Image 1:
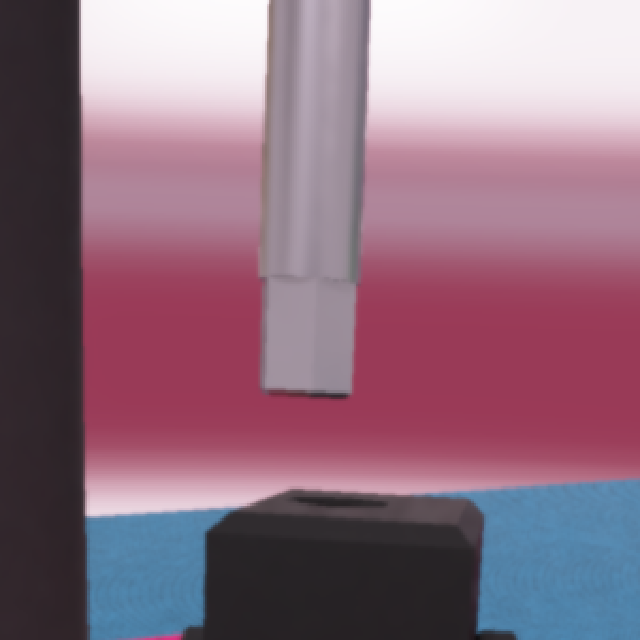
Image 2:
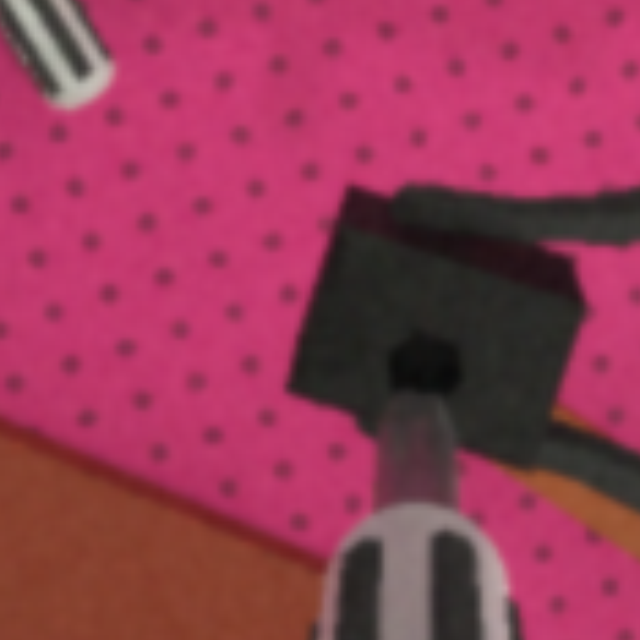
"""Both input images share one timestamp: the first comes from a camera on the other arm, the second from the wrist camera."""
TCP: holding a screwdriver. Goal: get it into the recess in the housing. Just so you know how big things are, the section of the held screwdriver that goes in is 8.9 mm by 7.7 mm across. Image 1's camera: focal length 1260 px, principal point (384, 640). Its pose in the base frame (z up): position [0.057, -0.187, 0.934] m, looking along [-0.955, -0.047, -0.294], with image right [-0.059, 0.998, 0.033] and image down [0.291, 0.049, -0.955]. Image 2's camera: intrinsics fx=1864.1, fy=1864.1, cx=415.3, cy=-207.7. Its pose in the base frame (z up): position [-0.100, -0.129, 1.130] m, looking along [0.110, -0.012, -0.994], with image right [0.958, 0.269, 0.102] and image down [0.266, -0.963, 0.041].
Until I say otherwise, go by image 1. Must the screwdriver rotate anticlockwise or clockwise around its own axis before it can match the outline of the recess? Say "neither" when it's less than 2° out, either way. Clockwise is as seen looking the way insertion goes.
clockwise
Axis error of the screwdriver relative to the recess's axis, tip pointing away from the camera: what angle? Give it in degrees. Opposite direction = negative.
0.0
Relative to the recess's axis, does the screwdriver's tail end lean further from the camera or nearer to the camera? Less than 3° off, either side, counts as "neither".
neither
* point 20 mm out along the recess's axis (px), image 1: (347, 274)
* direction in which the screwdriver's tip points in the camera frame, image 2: [0.00, 0.00, 1.00]
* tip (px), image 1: (304, 397)
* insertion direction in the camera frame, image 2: [0.00, 0.00, 1.00]
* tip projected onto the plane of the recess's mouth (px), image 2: (415, 398)
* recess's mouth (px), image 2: (423, 371)
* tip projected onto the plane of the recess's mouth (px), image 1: (300, 499)
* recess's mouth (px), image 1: (337, 501)
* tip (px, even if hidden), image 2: (415, 424)
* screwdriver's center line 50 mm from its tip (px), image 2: (415, 618)
